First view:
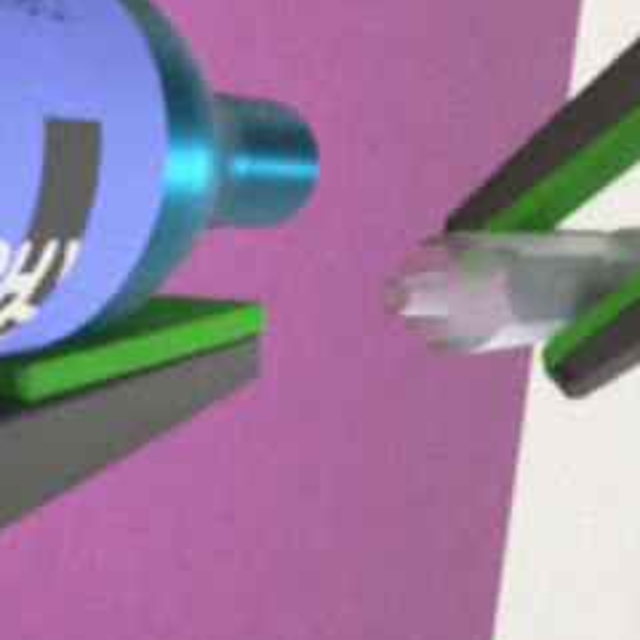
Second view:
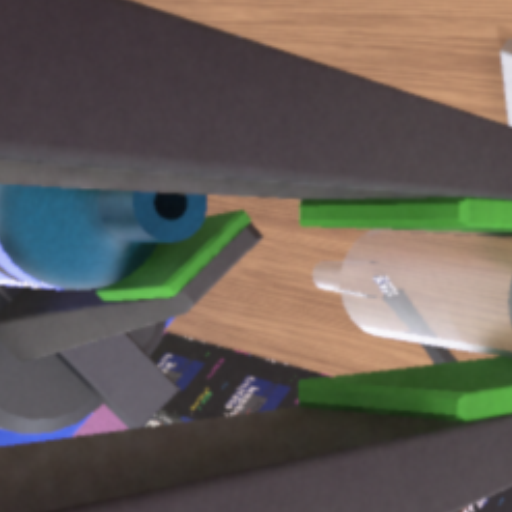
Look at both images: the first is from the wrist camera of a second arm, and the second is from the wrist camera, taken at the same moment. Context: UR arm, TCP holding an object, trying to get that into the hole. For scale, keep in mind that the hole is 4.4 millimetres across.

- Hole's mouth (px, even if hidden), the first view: (259, 163)
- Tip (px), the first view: (393, 296)
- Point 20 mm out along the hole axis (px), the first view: (365, 169)
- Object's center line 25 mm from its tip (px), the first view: (496, 290)
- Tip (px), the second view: (324, 274)
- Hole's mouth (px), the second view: (170, 202)
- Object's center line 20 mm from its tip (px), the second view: (422, 284)
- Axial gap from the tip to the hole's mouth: 26 mm
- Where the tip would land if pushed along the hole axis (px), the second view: (223, 270)
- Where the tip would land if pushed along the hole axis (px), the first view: (261, 311)

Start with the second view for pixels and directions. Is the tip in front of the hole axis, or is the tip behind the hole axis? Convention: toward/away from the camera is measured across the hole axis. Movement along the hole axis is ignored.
Behind

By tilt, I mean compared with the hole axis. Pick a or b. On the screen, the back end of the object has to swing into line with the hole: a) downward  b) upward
b

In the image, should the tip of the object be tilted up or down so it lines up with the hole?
down

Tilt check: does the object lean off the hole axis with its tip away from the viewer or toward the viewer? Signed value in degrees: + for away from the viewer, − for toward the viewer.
0.8

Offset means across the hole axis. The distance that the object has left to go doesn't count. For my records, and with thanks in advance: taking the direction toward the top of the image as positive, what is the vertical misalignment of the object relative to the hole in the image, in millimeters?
-8 mm

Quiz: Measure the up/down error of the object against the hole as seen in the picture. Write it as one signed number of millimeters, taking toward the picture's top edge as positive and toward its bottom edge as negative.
-8 mm

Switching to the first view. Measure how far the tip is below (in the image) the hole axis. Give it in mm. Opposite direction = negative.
11

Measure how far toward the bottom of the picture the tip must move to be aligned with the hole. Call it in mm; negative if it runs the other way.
-11
